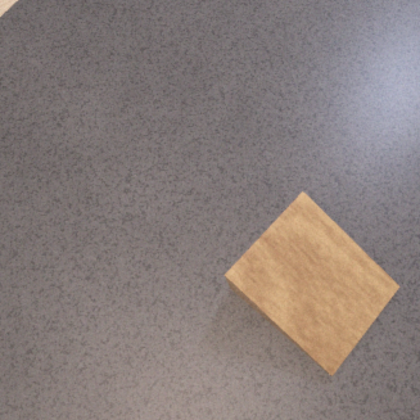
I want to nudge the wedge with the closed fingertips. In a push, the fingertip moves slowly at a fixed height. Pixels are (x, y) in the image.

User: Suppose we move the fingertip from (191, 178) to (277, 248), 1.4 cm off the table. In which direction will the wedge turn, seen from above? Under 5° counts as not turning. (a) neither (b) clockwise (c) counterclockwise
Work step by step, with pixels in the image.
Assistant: In the image, it goes mostly right.
The center of mass is at (302, 273). Projected to the push's height, it's at (303, 269).
The push's line passes through the center of mass.
Pushing right, through the center of mass, slides it with almost no turn.
Answer: a
